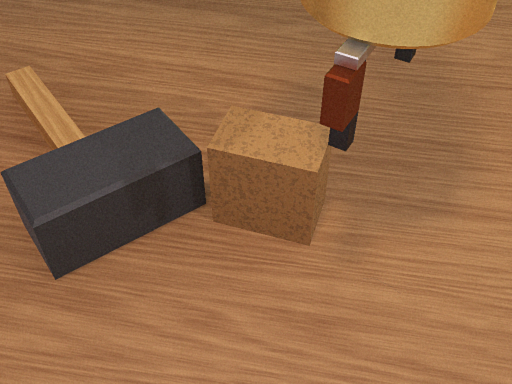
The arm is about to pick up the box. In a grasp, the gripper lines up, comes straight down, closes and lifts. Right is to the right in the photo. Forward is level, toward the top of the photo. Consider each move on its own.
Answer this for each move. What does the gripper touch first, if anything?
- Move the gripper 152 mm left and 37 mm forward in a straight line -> Nothing
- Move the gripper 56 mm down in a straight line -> Nothing
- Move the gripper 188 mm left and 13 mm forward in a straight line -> Nothing
